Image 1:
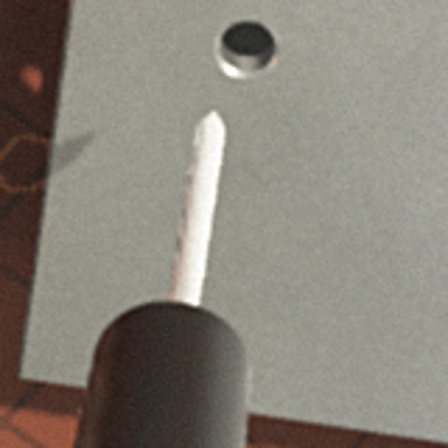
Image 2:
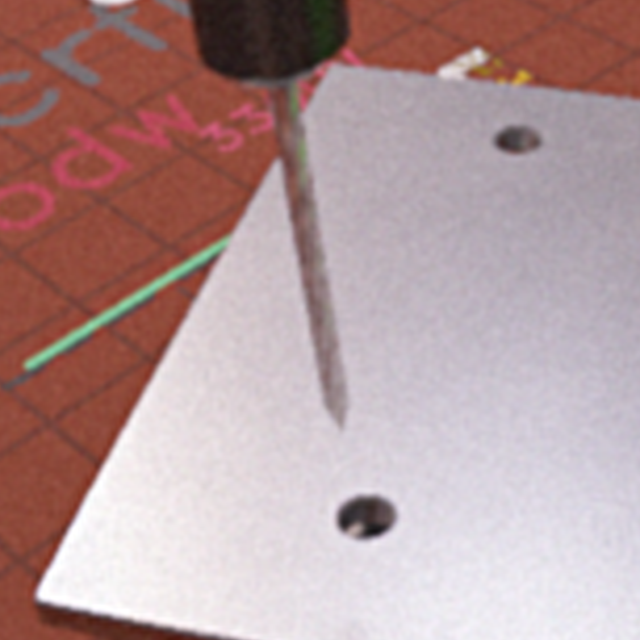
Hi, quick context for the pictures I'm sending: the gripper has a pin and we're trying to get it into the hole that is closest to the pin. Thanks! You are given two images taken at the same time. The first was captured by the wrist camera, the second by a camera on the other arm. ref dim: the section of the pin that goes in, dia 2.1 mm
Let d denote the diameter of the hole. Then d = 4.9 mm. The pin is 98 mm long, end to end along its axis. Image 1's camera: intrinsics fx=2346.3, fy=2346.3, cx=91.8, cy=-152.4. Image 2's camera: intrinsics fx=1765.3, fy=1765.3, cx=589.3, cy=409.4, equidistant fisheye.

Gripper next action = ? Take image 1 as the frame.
Swing the pin's tail end 2.9° right, pivoting on its tip. Move the pin 3 mm right. Then push it straight in.
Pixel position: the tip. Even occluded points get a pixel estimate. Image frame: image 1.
(213, 113)
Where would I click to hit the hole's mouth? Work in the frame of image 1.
(247, 48)
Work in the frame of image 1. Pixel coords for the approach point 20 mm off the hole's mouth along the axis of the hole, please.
(245, 162)
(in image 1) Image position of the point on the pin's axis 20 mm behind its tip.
(193, 233)
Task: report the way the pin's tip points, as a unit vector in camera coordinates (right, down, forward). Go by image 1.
[0.12, -0.33, 0.94]
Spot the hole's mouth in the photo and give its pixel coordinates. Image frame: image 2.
(366, 516)
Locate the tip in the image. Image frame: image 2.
(341, 430)
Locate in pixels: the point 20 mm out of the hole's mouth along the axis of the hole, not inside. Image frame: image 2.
(347, 344)
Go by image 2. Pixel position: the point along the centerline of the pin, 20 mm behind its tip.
(308, 243)
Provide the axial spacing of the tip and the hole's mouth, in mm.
13 mm
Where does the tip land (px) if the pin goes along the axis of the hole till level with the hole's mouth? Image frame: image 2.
(354, 538)
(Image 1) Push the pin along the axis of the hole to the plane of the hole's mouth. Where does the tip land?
(216, 41)
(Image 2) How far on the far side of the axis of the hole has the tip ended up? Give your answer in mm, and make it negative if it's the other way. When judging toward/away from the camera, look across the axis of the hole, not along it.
-2
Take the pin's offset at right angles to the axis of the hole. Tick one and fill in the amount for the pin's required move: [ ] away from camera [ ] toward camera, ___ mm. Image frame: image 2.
Away from camera, 2 mm
